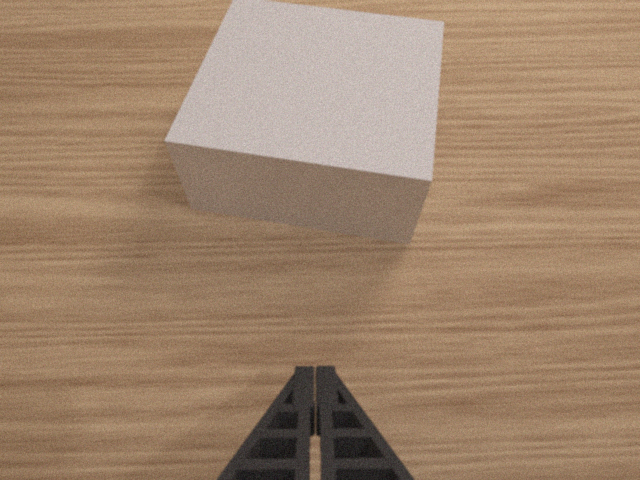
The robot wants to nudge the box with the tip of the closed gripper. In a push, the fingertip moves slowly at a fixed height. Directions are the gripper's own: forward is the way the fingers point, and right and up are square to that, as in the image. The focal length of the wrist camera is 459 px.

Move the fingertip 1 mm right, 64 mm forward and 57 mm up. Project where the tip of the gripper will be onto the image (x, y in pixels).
(316, 145)

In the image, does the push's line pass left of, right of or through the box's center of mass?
Through it

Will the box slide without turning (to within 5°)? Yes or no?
Yes
